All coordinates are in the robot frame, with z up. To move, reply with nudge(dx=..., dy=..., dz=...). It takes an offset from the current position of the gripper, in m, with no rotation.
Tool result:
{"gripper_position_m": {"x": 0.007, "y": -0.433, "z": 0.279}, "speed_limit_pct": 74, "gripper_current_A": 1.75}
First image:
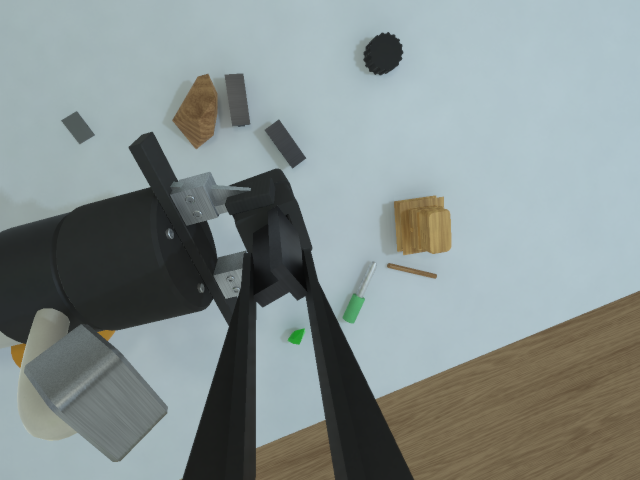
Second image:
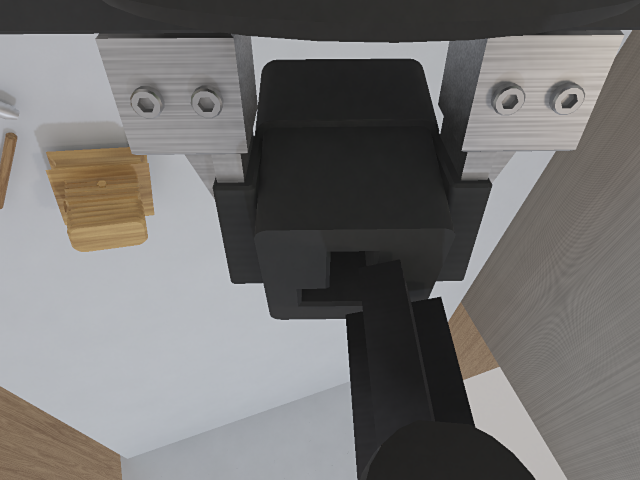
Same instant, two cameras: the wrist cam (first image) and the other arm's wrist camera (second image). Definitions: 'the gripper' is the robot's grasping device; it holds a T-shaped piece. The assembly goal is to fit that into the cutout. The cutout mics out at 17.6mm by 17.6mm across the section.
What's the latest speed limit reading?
74%
